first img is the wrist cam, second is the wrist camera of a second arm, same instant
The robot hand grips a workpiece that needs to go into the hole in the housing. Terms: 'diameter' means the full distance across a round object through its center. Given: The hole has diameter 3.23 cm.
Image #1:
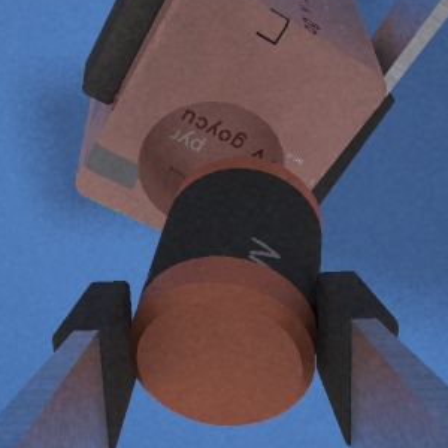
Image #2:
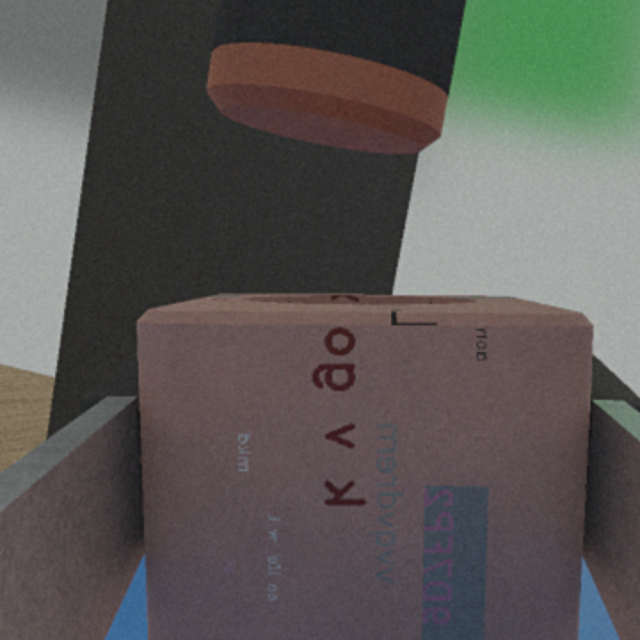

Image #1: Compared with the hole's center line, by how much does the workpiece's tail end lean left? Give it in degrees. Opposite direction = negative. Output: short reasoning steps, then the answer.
Leading end at (246, 221)
30 mm back along its center line: (228, 313)
If it were straight, that would be at (254, 325)
The difference has a component of 25.2 px left
At about 5.84 px/mm, that's 25.2 / 5.84 = 4.3 mm
Its tail end leans asin(4.3 / 30) = 8° that way, so its leading end points right
=> 8
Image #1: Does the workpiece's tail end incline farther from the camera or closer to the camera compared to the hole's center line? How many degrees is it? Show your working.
Leading end at (246, 221)
30 mm back along its center line: (228, 313)
If it were straight, that would be at (254, 325)
The difference has a component of 10.9 px closer to the camera
At about 4.26 px/mm, that's 10.9 / 4.26 = 2.6 mm
Its tail end leans asin(2.6 / 30) = 5° that way, so its leading end points farther from the camera
=> 5 degrees closer
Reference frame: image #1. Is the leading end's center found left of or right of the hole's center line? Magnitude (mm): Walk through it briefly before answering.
Leading end at (246, 221), hole at (211, 169)
Gap along the axis ≈ 21.5 mm
Pushed straight in, it lands at (241, 163)
Its miss has a component of 30.3 px right
Scale that way ≈ 4.56 px/mm
Offset = 30.3 / 4.56 = 6.6 mm
=> 6.6 mm right
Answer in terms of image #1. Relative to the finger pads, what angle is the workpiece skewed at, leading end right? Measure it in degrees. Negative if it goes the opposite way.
8
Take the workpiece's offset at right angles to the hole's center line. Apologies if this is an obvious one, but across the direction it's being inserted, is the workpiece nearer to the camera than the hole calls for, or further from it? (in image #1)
nearer
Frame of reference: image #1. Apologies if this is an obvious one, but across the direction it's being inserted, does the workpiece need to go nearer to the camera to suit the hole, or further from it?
further
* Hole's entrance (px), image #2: (359, 299)
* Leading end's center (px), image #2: (322, 131)
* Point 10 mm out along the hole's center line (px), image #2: (359, 224)
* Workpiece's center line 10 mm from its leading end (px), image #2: (335, 50)
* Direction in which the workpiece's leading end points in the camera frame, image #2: [-0.17, 0.97, 0.16]
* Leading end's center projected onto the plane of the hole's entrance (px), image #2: (322, 300)
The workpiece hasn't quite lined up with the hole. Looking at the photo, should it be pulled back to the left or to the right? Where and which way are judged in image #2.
It should be pulled back to the right.
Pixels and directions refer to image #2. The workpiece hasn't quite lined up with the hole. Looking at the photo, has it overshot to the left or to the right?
It has overshot to the left.
